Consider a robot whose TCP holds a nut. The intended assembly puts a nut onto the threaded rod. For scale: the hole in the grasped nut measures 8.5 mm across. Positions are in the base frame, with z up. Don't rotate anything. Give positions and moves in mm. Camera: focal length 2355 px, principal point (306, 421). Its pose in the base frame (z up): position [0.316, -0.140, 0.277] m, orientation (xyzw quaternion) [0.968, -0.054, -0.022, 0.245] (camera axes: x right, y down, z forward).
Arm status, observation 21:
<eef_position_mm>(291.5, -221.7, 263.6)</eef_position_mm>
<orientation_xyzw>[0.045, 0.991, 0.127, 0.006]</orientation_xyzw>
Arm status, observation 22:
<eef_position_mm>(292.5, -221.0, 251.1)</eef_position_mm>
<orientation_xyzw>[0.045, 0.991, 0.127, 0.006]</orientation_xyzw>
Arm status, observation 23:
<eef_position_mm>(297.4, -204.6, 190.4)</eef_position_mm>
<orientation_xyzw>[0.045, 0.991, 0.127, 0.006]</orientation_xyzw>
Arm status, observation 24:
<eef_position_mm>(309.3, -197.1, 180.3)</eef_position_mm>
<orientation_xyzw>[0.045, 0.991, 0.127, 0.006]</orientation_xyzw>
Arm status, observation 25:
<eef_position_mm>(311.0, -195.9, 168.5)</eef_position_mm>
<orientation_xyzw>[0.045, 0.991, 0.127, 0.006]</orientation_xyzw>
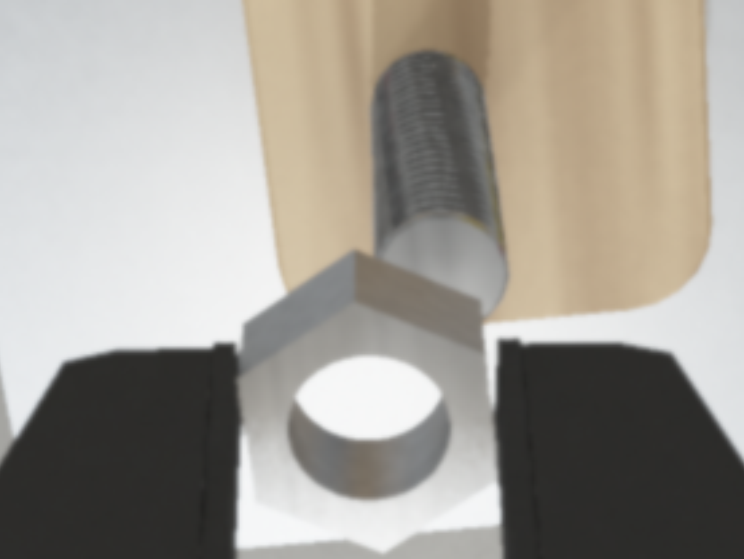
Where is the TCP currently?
(311.0, -195.9, 168.5)
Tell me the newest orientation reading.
[0.045, 0.991, 0.127, 0.006]
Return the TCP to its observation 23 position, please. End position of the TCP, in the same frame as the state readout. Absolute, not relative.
(297.4, -204.6, 190.4)
